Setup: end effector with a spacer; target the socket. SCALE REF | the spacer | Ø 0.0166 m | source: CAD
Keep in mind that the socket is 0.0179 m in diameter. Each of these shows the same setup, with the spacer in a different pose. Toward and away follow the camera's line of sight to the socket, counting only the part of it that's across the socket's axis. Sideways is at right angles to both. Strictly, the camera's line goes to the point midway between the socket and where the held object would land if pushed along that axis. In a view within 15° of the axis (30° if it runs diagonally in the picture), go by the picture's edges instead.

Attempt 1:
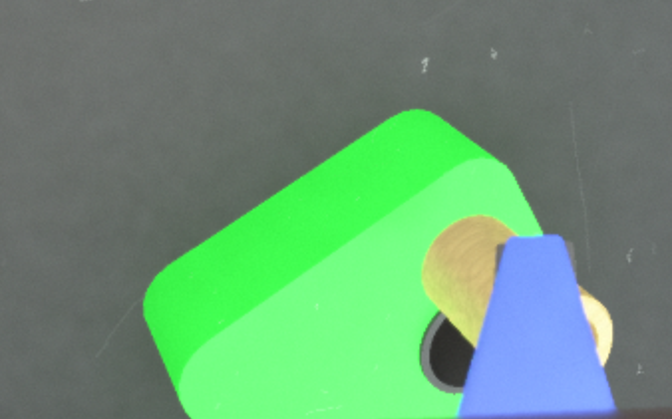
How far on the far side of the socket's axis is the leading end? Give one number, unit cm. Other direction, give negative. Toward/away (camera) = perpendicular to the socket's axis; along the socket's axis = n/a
-2.60
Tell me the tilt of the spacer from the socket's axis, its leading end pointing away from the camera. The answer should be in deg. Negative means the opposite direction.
0
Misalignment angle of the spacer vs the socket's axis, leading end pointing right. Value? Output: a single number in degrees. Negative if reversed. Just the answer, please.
0
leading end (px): (469, 262)

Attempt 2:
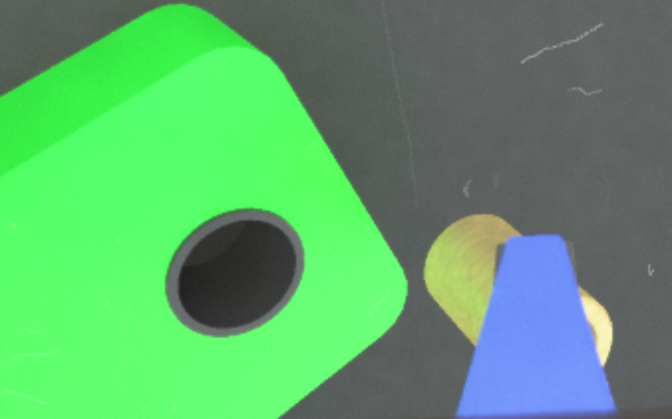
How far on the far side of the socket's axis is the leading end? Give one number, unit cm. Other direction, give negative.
1.96
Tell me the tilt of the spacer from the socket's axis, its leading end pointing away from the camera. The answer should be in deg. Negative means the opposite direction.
3
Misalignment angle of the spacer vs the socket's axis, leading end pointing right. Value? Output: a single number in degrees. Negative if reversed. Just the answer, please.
4
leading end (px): (472, 261)

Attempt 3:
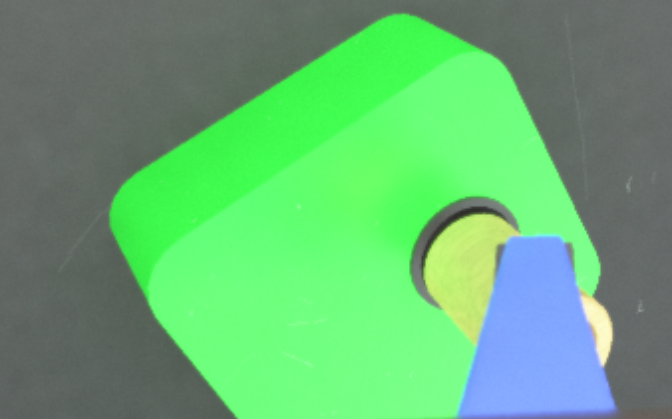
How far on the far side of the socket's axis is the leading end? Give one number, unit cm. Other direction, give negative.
-0.57
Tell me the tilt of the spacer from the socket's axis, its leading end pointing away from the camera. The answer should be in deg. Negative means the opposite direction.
1
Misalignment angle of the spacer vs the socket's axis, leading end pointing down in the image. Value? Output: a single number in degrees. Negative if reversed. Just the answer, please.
-2
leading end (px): (472, 261)

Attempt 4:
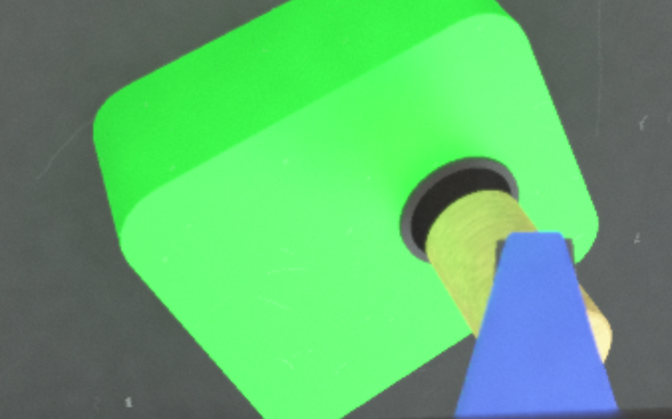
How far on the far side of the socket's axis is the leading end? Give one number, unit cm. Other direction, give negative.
-0.01
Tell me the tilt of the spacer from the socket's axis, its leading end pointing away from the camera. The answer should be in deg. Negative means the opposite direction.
0
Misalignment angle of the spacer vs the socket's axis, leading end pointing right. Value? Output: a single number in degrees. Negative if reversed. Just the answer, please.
0
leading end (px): (475, 233)

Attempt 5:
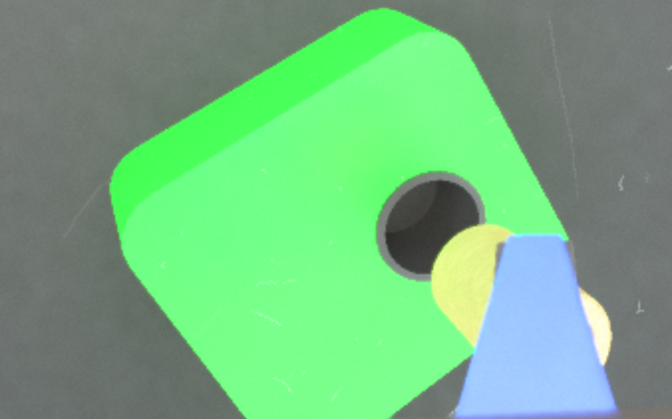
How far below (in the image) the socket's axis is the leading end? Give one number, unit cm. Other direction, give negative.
0.00
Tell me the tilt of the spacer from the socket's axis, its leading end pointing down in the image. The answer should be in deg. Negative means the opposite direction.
0
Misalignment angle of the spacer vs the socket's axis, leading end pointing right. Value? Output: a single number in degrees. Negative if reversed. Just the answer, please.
0
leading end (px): (480, 273)

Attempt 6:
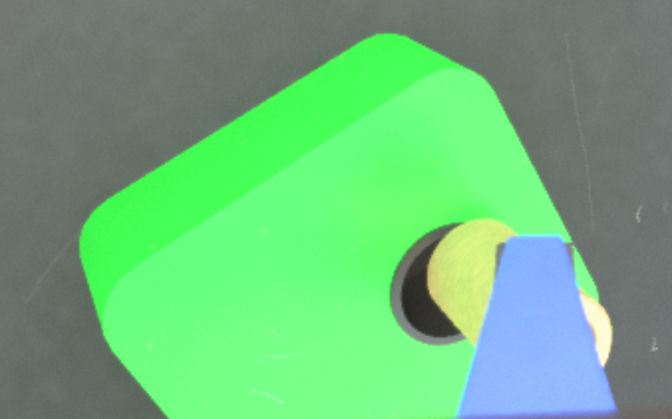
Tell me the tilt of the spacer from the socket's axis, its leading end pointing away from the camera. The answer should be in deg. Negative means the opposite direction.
0
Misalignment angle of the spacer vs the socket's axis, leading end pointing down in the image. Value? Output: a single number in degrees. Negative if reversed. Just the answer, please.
-2
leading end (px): (475, 267)

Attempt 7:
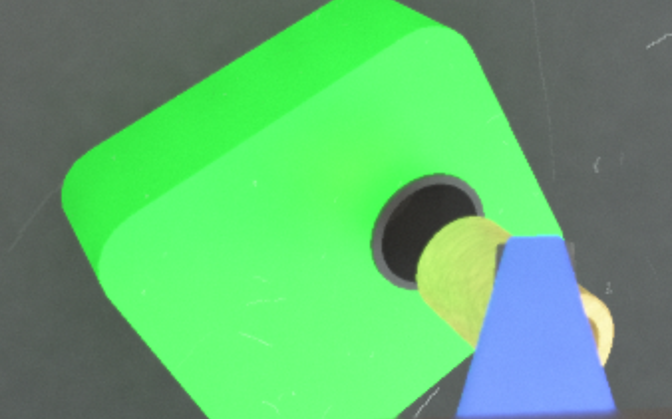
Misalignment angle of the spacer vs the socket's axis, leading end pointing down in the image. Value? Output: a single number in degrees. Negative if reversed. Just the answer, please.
0
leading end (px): (463, 264)
